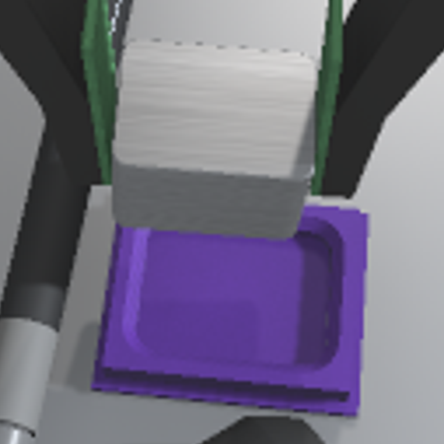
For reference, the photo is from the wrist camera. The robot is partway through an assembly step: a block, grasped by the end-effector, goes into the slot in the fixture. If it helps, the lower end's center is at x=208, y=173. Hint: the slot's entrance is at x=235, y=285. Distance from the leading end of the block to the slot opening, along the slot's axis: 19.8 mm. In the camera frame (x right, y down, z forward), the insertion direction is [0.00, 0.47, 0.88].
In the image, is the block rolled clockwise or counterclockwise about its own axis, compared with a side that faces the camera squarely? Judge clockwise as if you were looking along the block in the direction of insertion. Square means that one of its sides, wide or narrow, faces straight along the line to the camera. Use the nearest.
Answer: counterclockwise
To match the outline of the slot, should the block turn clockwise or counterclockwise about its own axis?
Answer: clockwise
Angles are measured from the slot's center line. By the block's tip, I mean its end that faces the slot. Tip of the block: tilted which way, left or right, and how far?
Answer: 3.4° to the left
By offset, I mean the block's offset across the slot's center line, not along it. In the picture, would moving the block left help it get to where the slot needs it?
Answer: No
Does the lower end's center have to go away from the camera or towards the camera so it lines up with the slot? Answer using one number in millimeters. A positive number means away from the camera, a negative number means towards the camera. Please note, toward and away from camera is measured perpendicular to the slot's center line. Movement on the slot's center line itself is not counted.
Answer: -11.2
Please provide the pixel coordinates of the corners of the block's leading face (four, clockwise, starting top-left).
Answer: x=123, y=107, x=300, y=121, x=297, y=241, x=110, y=227
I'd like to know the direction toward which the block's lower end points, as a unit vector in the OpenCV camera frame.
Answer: [-0.06, 0.46, 0.88]
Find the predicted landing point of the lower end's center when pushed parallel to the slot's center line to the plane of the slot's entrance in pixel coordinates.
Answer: x=208, y=224
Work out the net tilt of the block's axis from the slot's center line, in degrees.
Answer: 3.4 degrees
